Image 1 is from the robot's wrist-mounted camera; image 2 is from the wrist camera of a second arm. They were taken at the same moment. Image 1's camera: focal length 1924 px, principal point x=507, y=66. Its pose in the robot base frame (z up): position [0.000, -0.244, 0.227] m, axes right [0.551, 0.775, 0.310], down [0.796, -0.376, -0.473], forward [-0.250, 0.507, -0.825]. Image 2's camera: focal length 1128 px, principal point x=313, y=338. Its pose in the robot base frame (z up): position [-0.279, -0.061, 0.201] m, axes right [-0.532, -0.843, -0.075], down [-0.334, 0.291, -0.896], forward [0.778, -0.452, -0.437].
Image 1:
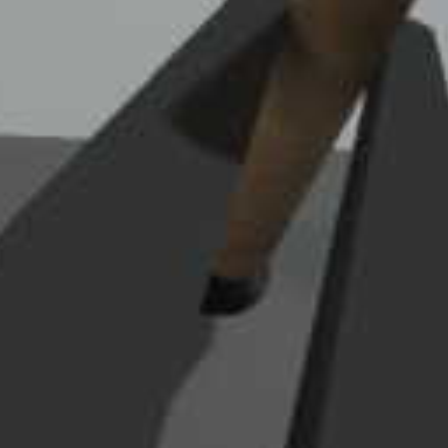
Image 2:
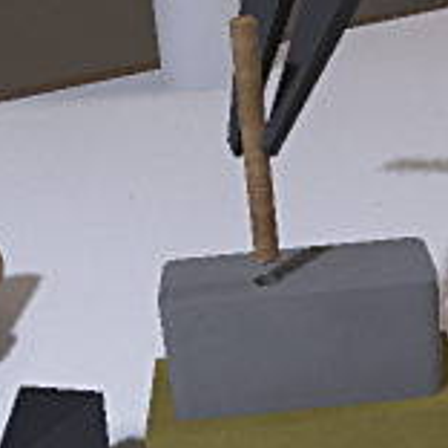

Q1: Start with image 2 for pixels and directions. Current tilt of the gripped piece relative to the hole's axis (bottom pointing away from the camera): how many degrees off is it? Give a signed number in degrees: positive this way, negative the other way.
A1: -0.6
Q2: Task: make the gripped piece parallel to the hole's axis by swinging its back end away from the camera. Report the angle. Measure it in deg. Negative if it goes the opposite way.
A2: -0.6
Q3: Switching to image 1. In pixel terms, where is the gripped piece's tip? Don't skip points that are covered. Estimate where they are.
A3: x=231, y=242
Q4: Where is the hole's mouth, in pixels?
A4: x=218, y=267
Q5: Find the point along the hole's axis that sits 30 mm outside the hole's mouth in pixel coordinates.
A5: x=302, y=93
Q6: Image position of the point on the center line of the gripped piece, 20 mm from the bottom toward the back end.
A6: x=288, y=129
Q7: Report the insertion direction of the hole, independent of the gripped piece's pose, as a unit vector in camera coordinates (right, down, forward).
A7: [-0.31, 0.47, 0.82]
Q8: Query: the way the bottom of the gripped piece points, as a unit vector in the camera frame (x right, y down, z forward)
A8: [-0.32, 0.46, 0.83]
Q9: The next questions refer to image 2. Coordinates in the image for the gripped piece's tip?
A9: x=267, y=259
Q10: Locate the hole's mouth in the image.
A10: x=269, y=279
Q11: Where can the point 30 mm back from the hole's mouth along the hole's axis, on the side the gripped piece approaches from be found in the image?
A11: x=258, y=169
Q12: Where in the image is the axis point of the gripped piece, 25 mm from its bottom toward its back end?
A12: x=257, y=166
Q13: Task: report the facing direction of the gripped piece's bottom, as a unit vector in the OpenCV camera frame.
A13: [0.08, 0.90, 0.43]
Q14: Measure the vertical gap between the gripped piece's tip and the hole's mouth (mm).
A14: 5
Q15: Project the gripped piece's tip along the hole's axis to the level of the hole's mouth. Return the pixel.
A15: x=269, y=279
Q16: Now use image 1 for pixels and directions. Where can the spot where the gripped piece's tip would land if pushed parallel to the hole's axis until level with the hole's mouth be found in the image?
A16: x=217, y=270
